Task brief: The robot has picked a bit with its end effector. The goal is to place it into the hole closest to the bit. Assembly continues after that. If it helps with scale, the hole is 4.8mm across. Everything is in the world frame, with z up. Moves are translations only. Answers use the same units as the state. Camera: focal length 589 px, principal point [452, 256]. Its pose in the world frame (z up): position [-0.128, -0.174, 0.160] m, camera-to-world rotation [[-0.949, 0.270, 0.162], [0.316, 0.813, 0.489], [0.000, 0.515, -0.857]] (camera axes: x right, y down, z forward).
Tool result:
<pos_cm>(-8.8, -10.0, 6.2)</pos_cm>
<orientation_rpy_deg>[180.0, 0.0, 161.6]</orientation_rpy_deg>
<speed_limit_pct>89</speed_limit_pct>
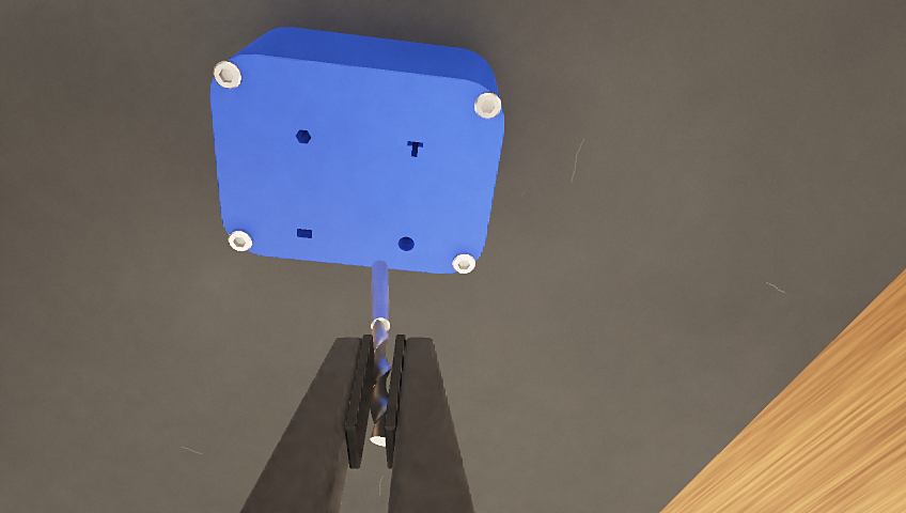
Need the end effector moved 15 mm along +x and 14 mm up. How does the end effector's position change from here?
(1.5, 0.0, 1.4)
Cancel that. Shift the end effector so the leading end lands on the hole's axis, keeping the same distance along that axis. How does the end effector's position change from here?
(-0.7, 0.1, 0.0)
